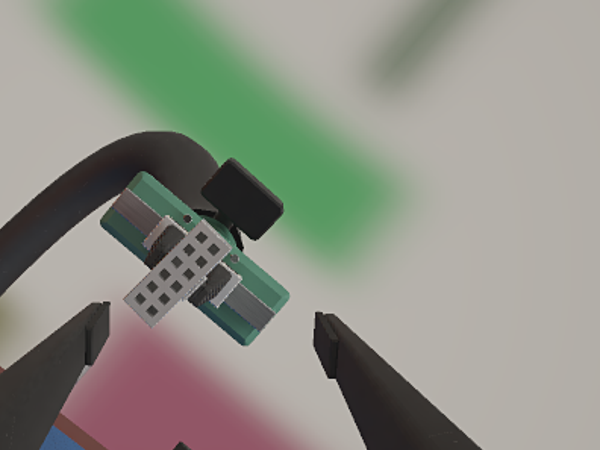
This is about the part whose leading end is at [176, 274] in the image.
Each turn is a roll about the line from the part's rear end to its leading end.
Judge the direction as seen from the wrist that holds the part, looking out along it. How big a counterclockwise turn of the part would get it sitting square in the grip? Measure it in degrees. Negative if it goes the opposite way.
-4.8
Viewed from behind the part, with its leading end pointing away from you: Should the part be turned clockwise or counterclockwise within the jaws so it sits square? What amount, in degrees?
4.8 degrees clockwise
